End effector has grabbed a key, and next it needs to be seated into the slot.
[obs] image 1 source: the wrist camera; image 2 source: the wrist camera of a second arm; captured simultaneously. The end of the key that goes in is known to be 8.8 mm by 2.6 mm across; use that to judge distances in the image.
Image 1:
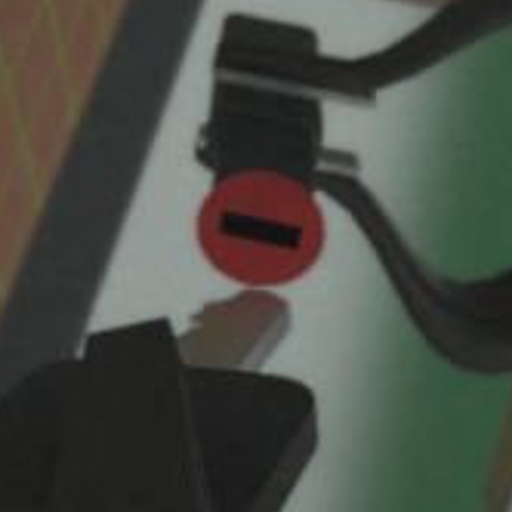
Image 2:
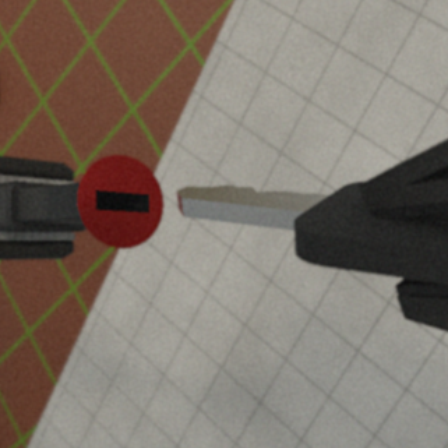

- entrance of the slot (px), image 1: [260, 230]
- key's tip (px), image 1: [257, 301]
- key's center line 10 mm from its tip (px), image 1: [226, 337]
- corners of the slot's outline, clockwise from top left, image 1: [223, 209], [303, 227], [297, 250], [217, 233]
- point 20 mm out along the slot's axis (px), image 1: [256, 331]
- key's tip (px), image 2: [182, 197]
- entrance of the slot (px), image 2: [123, 201]
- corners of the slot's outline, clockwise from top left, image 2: [95, 189], [149, 194], [149, 213], [95, 210]
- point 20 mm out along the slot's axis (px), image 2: [208, 195]
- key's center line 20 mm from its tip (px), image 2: [313, 212]
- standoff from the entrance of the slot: 15 mm
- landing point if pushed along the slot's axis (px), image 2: [123, 201]
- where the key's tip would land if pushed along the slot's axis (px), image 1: [260, 230]

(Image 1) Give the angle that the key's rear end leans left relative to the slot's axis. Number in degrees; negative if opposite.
16

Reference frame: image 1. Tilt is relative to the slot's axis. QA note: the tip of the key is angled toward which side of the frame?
Right

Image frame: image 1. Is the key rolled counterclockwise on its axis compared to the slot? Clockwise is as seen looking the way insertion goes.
yes

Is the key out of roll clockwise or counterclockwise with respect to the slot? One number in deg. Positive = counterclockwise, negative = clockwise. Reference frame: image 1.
18

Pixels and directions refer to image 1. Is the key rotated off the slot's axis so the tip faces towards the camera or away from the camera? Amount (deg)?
10° away

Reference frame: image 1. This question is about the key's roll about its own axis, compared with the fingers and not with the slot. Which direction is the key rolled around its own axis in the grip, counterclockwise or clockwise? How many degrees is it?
2° clockwise
